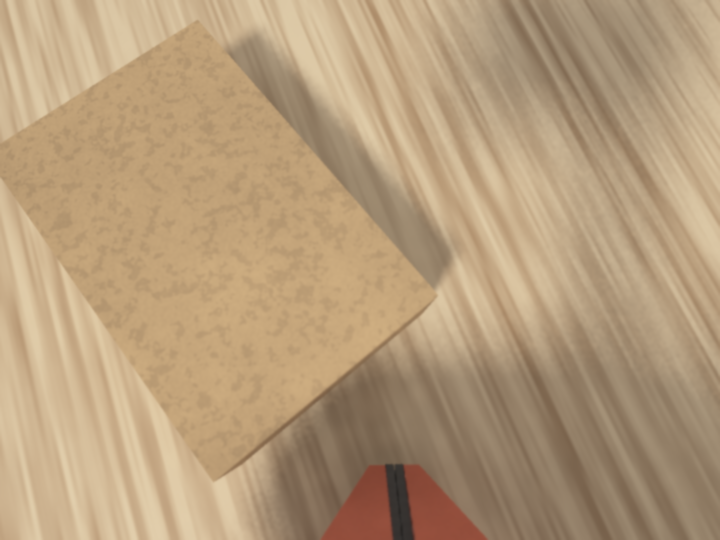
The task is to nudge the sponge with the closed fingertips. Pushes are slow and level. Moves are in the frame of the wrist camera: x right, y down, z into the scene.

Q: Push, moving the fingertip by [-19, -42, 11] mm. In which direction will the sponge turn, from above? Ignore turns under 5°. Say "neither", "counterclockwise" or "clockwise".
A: counterclockwise

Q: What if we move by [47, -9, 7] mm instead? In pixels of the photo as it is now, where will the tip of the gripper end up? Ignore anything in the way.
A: [579, 440]
